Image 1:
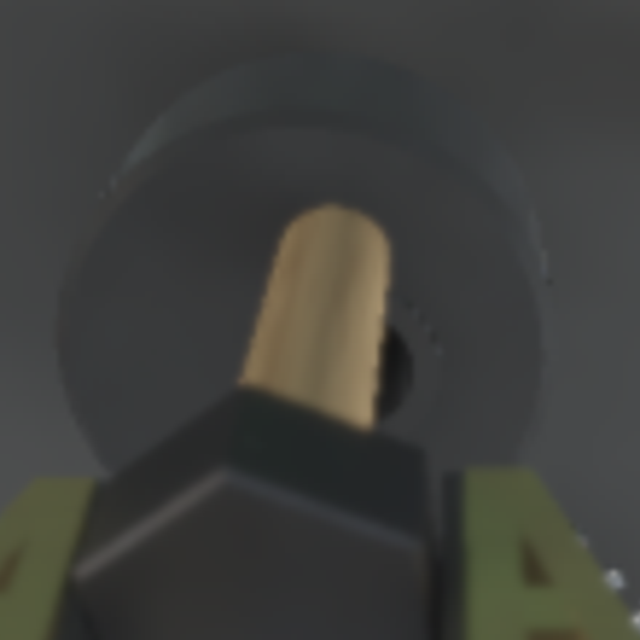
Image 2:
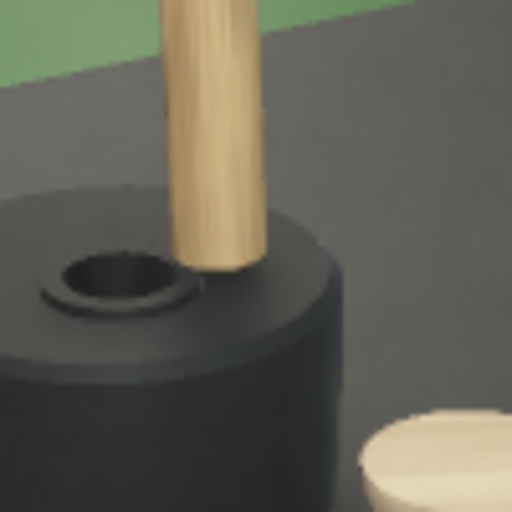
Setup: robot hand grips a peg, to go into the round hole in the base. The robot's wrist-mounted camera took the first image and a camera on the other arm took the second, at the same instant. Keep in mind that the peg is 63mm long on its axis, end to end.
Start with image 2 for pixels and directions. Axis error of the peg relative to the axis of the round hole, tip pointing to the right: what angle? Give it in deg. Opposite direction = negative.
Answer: 2

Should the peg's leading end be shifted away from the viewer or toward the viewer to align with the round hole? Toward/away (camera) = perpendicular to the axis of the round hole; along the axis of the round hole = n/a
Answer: toward

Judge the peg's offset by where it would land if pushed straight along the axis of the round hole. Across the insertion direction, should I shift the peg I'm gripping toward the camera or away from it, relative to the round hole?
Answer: I should shift it toward the camera.

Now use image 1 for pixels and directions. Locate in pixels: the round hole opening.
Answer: (351, 371)

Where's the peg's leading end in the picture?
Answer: (334, 258)

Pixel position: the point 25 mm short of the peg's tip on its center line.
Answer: (311, 370)

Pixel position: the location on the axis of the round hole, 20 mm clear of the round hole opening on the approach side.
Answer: (341, 463)

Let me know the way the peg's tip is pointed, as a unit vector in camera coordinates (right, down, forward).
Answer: [-0.04, -0.50, 0.86]

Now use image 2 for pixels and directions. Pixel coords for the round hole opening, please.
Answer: (119, 275)

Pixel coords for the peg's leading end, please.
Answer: (219, 250)

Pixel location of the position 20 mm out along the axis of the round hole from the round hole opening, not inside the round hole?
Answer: (115, 108)

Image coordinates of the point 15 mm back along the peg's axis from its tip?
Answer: (214, 127)

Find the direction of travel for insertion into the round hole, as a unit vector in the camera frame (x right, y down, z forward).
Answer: [0.05, 0.86, 0.50]

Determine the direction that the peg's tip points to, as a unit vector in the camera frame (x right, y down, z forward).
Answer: [0.09, 0.87, 0.49]

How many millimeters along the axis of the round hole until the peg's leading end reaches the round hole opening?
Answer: 0.4 mm

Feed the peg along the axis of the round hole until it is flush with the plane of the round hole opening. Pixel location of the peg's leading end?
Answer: (219, 253)

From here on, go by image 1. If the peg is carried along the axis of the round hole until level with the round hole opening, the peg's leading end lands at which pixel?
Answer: (334, 256)
